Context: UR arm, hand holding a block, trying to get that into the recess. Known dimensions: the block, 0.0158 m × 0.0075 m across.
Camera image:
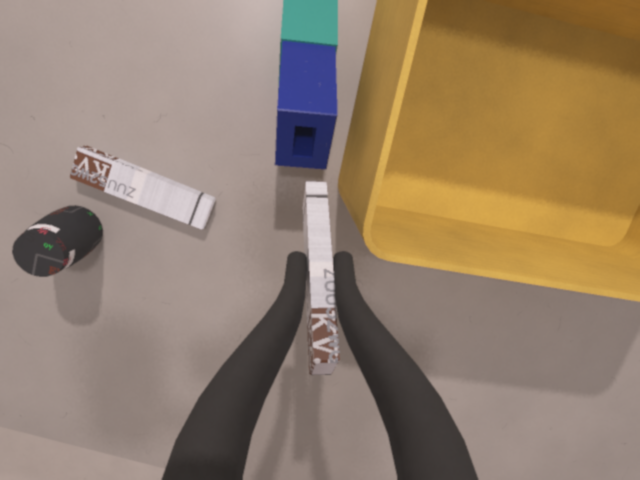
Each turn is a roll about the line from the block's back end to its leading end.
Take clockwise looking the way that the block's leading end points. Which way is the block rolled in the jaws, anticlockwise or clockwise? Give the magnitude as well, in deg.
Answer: clockwise, 6°
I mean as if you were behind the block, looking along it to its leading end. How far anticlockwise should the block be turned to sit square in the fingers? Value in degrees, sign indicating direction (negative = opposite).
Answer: +6
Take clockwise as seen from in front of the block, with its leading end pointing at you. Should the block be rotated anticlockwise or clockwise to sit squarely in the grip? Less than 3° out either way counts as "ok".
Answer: clockwise
